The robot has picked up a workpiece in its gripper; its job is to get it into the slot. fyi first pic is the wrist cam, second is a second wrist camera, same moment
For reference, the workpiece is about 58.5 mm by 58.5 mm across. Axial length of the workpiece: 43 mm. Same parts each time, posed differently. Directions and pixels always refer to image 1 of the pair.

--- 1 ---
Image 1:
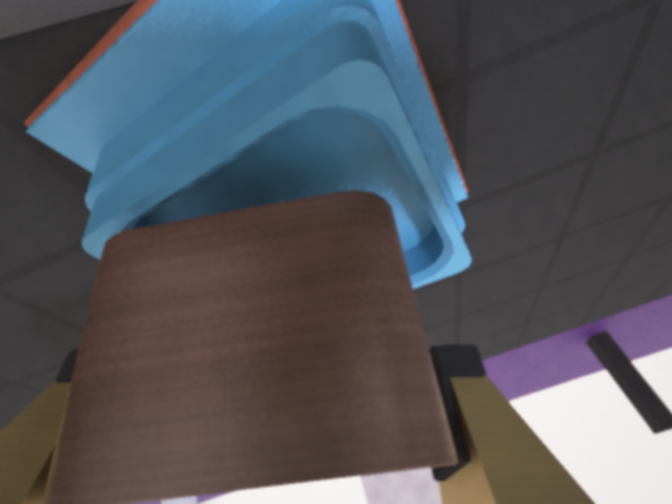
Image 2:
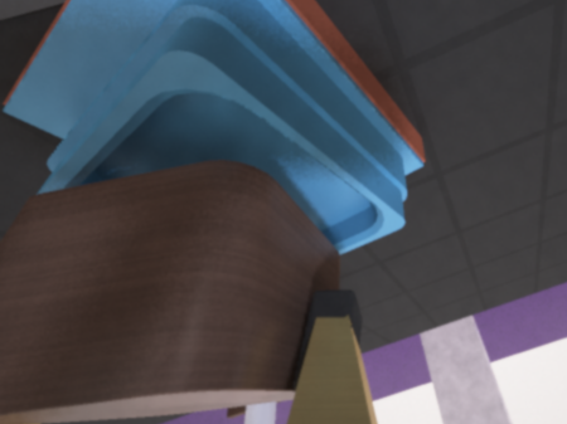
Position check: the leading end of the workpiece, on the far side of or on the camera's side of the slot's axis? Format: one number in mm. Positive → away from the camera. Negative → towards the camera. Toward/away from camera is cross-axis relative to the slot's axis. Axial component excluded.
+1.9
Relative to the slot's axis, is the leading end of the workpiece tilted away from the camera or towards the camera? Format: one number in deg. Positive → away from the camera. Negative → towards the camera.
-3
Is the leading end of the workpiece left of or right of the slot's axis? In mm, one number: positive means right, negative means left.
-7.4
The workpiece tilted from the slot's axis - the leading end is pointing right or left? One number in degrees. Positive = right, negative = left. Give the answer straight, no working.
0
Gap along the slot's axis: 6.1 mm

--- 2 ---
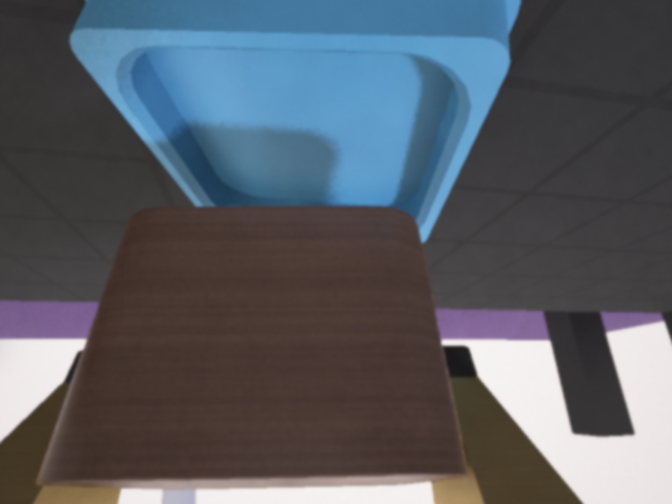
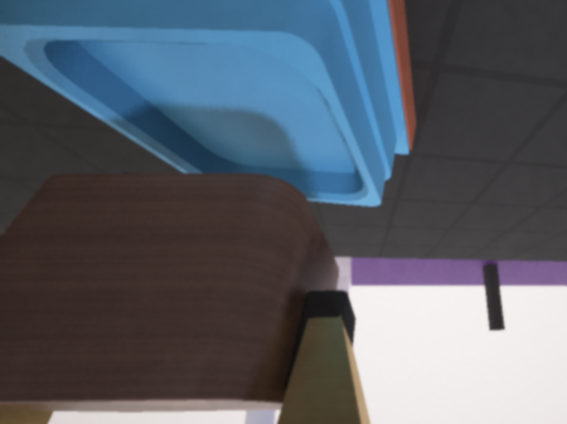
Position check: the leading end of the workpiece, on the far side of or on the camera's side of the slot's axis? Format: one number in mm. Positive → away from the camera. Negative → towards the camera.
+10.0
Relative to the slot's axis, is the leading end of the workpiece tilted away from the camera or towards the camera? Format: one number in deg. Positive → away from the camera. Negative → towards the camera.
+14
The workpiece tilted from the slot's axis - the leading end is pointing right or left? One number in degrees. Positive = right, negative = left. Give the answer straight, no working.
-6
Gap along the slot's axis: 26.1 mm

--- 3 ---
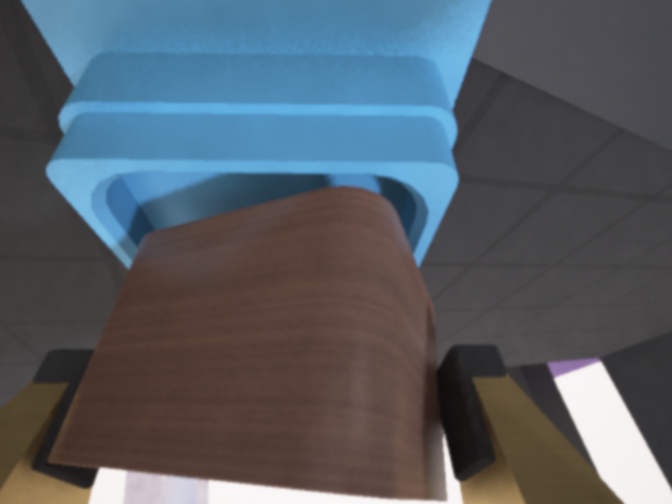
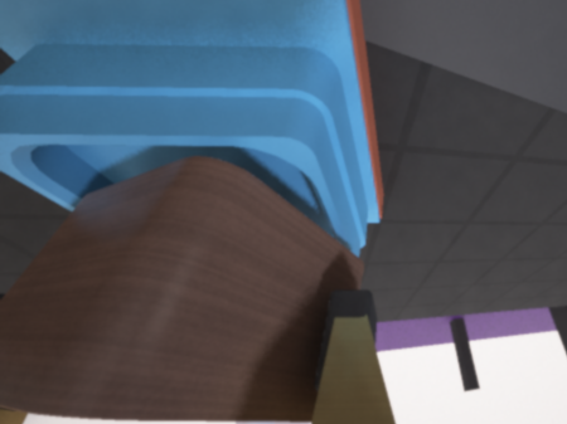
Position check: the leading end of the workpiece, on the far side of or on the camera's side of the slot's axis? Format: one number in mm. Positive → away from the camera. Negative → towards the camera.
-0.9
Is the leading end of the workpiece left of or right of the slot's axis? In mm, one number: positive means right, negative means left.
+6.9
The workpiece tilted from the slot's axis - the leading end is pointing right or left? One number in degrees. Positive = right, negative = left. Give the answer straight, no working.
+5
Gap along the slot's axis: 3.8 mm
